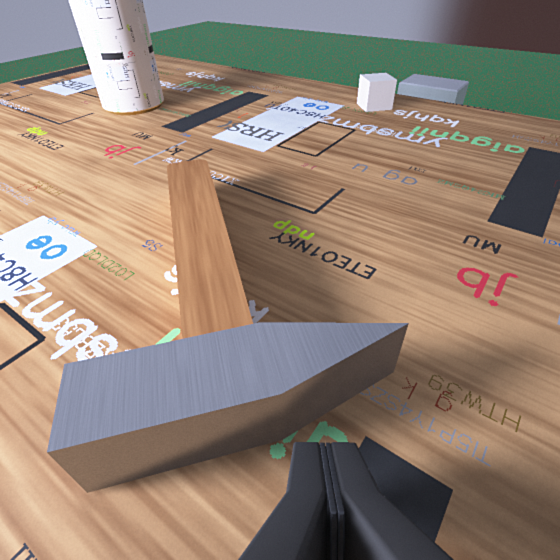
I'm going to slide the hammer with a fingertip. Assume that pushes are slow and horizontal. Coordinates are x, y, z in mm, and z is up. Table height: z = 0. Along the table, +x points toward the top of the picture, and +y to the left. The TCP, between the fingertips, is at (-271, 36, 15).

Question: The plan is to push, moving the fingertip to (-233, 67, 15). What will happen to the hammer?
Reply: It slides, and turns counterclockwise by about 10° (seen from above).
